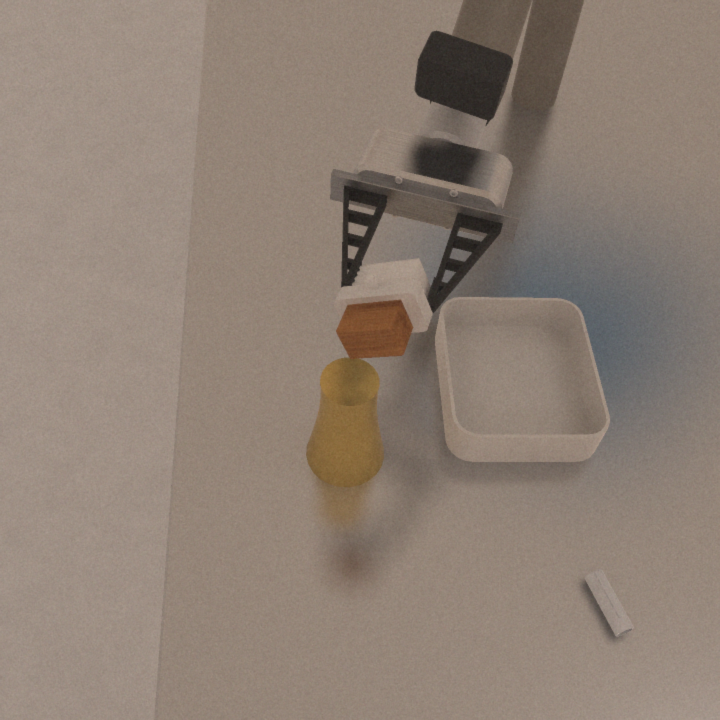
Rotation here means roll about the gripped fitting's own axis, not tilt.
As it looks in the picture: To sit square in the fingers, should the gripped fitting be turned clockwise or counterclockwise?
Clockwise
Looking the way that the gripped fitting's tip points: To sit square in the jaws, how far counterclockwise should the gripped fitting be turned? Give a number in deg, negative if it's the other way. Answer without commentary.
26
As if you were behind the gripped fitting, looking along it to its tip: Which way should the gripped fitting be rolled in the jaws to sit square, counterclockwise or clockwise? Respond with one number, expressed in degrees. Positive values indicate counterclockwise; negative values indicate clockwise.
26
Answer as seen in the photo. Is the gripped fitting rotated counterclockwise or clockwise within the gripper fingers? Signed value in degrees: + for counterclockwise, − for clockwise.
26
